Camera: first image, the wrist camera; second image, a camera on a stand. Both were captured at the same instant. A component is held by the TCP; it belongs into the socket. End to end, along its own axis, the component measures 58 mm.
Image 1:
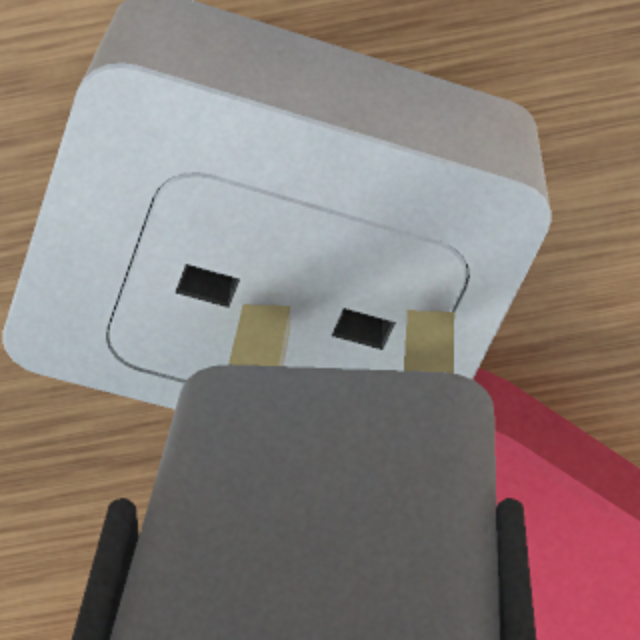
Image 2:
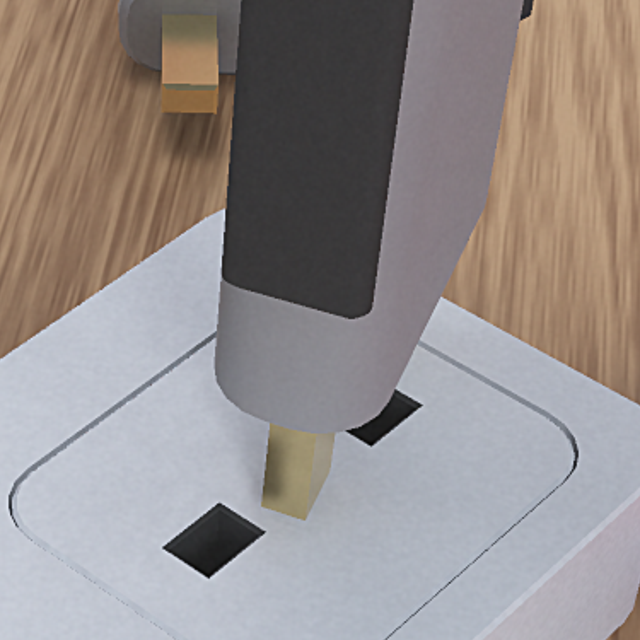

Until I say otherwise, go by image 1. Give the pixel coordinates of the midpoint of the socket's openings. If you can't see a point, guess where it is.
[286, 307]
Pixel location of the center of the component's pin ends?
[349, 316]
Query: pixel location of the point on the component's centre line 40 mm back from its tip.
[312, 601]
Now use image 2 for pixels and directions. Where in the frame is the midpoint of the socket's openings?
[296, 474]
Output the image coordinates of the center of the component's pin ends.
[337, 410]
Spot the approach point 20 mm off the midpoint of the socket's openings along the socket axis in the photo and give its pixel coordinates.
[316, 296]
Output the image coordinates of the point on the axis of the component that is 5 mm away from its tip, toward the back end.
[343, 369]
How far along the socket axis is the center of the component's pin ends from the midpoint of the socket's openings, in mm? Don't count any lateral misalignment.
0.8 mm
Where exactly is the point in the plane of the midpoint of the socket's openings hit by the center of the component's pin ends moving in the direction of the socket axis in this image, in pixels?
[336, 416]
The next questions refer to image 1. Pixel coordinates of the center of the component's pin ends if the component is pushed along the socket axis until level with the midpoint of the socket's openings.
[349, 312]
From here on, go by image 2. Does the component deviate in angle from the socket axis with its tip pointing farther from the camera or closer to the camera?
Farther
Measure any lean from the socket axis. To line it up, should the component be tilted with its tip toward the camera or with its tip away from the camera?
Tilt it 3° with its tip toward the camera.
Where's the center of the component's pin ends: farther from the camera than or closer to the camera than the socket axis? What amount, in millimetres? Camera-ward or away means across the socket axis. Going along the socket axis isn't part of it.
Farther, 8.0 mm
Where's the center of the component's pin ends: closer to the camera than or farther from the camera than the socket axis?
Farther
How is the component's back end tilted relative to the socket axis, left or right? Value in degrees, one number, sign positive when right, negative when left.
0
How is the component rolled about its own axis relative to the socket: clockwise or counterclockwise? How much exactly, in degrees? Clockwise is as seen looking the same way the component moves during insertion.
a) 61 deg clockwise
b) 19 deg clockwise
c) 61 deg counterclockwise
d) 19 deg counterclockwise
d
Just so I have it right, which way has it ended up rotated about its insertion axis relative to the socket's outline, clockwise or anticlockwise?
Anticlockwise
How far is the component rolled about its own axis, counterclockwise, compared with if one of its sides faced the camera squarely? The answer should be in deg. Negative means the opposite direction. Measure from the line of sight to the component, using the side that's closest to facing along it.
-14
